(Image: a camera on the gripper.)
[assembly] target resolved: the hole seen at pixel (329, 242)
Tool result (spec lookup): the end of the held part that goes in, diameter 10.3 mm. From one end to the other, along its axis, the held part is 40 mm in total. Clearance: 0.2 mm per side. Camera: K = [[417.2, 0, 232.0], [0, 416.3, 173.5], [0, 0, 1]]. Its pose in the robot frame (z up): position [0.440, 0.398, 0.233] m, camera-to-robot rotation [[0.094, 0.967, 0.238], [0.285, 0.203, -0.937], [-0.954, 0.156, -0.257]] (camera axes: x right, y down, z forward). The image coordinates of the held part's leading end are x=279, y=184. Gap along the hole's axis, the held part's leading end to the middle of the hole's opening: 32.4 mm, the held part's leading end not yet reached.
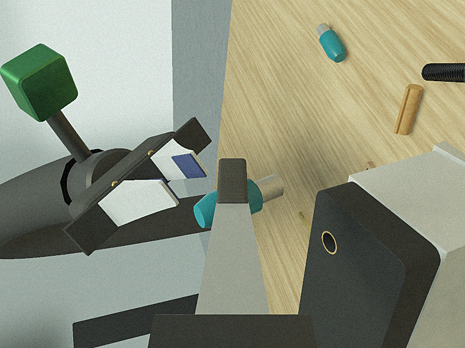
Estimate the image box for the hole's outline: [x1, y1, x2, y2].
[322, 232, 335, 252]

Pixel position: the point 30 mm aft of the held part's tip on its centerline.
x=219, y=208

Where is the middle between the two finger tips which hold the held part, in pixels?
x=232, y=194

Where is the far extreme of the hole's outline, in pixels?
x=323, y=243

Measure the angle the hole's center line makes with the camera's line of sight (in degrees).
59°

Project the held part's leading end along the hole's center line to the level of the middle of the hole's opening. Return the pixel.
x=339, y=167

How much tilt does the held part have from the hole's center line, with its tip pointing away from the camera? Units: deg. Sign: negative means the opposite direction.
2

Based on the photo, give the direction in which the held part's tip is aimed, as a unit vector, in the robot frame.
[-0.13, -0.20, -0.97]

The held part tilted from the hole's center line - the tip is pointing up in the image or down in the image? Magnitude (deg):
Up, 6°

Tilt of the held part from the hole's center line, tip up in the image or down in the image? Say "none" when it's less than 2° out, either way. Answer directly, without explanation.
Up

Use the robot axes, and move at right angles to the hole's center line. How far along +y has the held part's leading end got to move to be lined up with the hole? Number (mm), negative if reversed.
-13

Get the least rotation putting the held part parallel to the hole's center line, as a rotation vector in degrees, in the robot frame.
[4, -4, 0]

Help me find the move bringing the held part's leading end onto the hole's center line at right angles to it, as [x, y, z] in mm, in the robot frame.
[42.8, -13.5, -0.4]

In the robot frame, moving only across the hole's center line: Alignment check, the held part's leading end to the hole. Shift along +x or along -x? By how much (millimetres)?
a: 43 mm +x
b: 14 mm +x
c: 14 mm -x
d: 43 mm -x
a

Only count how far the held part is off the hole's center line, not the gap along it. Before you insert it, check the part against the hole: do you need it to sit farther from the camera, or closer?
Farther

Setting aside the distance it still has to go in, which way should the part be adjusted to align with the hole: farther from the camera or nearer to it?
Farther

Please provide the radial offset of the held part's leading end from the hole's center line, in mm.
45 mm
